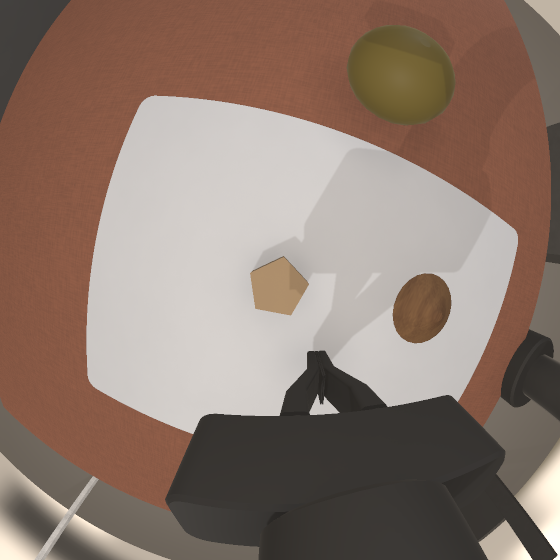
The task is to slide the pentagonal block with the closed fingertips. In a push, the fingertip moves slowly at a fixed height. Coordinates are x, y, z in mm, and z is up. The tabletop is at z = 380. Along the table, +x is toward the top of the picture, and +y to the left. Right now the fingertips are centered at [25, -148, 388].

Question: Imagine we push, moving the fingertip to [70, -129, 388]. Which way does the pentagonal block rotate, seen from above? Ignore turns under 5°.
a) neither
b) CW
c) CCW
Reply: a

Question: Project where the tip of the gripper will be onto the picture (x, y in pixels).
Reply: [289, 303]

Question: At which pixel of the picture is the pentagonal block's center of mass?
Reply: [278, 286]

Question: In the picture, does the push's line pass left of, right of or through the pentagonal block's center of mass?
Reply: Through it

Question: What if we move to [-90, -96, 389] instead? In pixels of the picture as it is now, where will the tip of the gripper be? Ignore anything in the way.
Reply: [251, 467]

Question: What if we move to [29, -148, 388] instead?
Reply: [316, 359]
